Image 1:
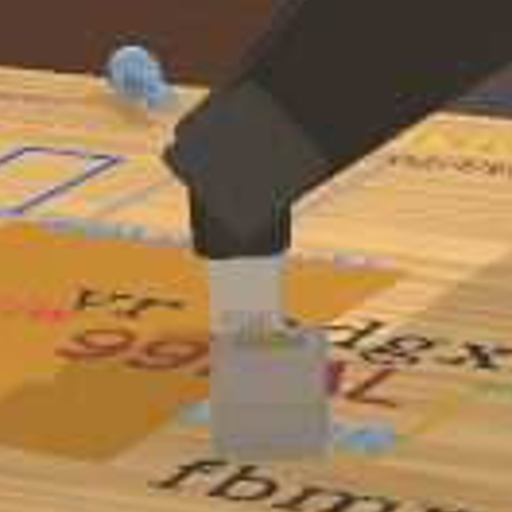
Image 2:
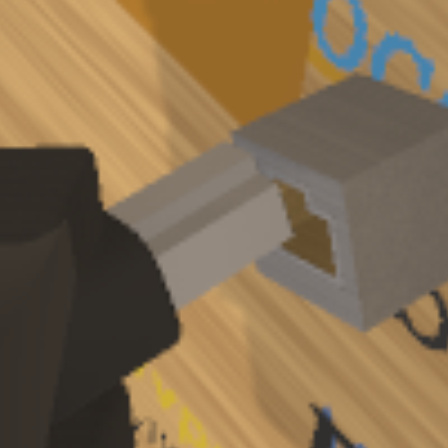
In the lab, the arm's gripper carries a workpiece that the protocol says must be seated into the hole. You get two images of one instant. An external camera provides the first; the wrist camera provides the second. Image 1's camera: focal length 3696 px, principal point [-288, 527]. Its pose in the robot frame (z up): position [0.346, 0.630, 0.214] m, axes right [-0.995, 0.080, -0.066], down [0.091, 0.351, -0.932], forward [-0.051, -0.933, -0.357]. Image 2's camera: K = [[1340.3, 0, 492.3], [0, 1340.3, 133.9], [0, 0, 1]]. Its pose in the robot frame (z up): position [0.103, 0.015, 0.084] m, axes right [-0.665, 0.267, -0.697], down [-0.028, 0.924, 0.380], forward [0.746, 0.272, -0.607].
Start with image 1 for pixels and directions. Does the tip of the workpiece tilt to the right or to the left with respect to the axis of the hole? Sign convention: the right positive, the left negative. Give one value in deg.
3

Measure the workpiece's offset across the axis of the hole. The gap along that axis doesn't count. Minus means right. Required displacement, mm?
-3.5 mm

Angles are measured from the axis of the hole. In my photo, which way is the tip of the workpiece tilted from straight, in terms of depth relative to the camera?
Away from the camera

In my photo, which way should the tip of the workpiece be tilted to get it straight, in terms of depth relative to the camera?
Toward the camera

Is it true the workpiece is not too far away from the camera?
No

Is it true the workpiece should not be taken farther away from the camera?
Yes
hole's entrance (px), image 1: [269, 343]
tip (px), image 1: [248, 324]
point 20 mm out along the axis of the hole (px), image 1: [268, 227]
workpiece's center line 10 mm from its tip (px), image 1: [244, 270]
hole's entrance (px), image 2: [296, 231]
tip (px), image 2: [254, 190]
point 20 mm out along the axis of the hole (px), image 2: [130, 320]
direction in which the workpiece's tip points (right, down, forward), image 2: [0.71, -0.47, 0.52]
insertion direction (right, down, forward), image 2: [0.70, -0.38, 0.61]
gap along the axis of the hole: 1.7 mm
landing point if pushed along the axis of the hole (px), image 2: [268, 183]
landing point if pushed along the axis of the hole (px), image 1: [248, 334]
